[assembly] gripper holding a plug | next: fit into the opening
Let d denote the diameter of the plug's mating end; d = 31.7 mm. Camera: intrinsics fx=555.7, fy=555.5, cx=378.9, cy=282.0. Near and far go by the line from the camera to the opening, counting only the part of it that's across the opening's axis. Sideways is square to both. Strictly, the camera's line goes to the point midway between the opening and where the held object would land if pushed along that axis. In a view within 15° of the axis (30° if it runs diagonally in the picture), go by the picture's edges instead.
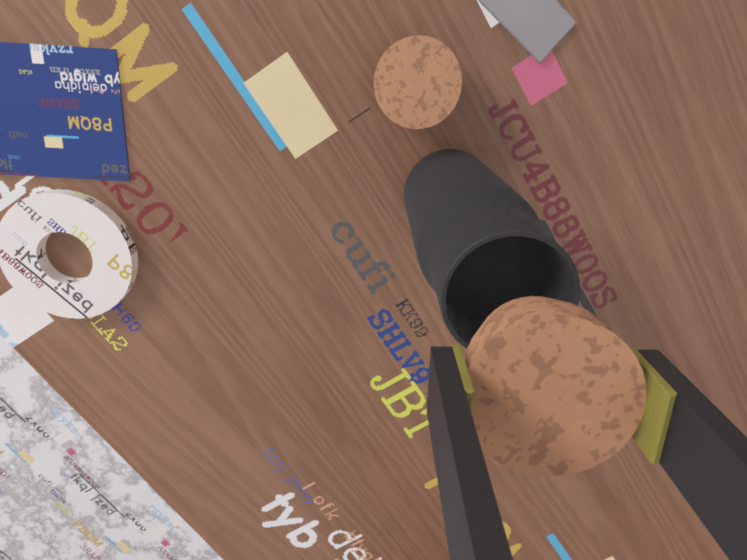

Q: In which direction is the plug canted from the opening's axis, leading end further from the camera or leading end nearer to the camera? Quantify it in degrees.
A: 6° further
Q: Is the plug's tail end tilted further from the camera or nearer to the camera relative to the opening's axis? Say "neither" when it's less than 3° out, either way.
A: Nearer
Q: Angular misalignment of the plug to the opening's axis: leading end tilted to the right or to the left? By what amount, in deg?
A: 4° right
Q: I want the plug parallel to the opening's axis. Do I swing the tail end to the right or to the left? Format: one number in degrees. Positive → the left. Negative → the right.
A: -4
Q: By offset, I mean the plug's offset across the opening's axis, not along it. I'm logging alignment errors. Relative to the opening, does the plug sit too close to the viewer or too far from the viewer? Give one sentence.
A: It sits too far from the viewer.
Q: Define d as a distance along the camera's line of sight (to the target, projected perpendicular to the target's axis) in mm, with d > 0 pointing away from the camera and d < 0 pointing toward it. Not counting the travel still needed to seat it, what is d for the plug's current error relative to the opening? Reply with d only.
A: 5.5
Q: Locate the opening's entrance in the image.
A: (510, 298)
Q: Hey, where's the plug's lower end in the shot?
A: (531, 348)
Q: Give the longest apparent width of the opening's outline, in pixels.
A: 132
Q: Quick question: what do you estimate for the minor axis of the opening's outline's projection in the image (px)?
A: 116
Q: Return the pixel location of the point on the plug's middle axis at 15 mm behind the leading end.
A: (543, 379)
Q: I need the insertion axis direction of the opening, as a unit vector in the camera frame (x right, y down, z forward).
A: [-0.01, -0.36, 0.93]
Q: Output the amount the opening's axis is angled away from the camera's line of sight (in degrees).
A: 27
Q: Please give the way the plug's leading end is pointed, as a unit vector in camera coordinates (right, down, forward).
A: [0.09, -0.31, 0.95]
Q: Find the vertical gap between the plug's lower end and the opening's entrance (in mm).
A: 15.6
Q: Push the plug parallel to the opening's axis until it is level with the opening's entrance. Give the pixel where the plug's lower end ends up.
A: (514, 318)
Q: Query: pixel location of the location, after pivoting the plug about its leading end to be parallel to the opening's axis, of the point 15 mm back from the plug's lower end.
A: (551, 383)
